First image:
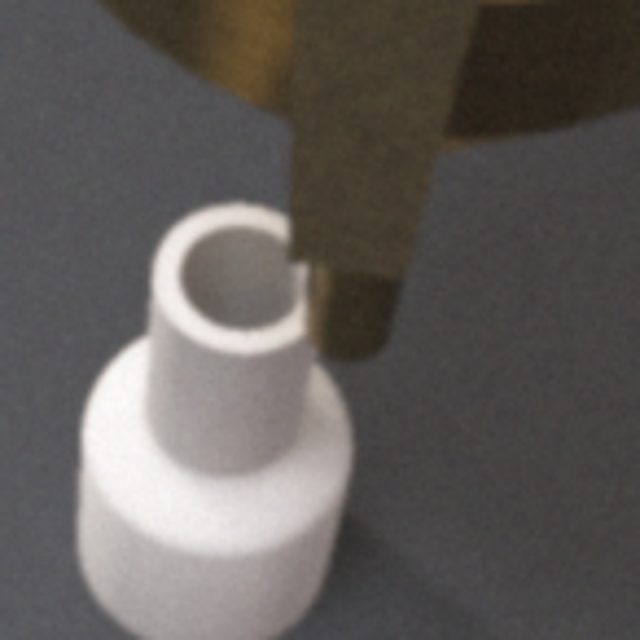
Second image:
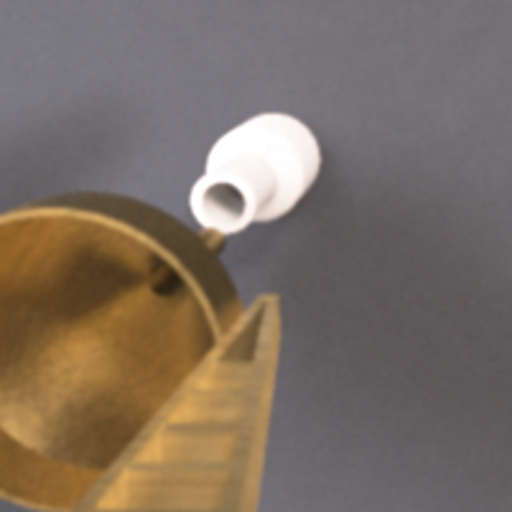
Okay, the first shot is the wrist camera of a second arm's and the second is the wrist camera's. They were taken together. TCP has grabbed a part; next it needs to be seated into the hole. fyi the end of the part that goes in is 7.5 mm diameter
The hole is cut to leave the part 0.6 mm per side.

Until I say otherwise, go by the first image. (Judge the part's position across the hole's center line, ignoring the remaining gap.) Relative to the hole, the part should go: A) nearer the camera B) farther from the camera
B

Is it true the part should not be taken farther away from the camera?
No

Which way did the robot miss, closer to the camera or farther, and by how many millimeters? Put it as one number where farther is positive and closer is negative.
-2.6 mm

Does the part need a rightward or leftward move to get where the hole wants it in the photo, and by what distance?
Leftward, 7.7 mm
